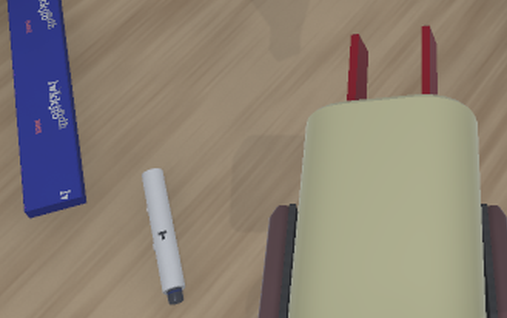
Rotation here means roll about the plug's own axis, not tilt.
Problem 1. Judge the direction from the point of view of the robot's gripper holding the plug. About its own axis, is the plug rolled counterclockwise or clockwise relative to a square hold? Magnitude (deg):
Counterclockwise, 14 degrees

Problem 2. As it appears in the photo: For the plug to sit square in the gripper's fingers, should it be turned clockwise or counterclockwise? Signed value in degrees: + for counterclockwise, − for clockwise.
-14

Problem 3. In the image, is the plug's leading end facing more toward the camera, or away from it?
Away

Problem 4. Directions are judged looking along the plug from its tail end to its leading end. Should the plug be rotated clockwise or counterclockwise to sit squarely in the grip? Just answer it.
Clockwise
